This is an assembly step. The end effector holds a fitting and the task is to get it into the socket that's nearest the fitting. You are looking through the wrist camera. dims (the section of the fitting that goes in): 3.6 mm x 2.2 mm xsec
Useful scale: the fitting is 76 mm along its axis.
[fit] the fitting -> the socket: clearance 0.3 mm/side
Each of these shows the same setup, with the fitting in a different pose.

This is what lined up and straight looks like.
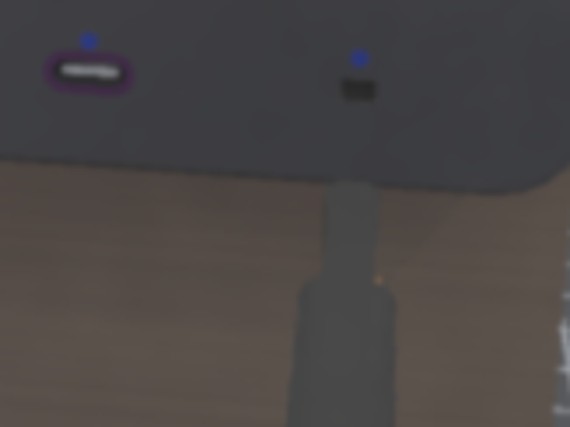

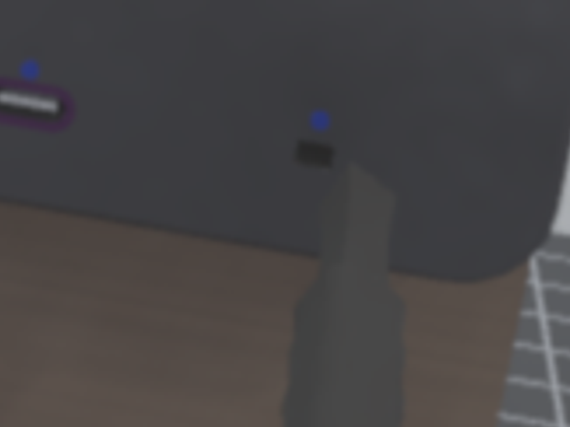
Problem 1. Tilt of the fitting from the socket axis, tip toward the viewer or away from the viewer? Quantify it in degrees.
toward, 2°

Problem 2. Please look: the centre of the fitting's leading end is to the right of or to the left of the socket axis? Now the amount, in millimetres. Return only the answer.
right, 5 mm

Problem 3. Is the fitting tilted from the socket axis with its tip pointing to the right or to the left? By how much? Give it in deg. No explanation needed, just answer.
right, 1°
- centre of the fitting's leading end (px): [359, 179]
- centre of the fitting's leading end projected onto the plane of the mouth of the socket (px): [360, 146]

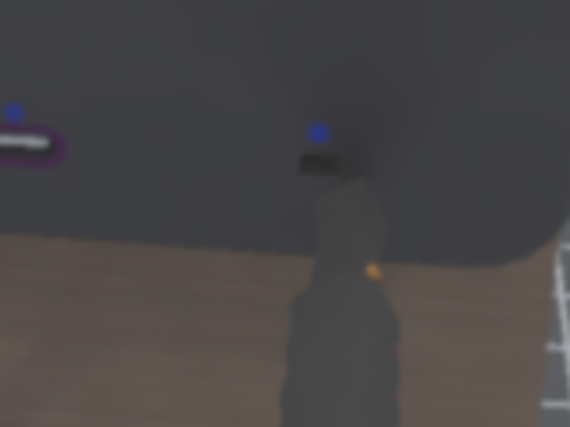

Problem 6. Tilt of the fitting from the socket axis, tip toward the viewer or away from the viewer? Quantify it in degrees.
away, 10°

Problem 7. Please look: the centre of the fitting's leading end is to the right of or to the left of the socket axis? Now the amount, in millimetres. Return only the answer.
right, 4 mm
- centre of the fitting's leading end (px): [352, 190]
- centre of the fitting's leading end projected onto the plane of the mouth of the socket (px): [352, 182]
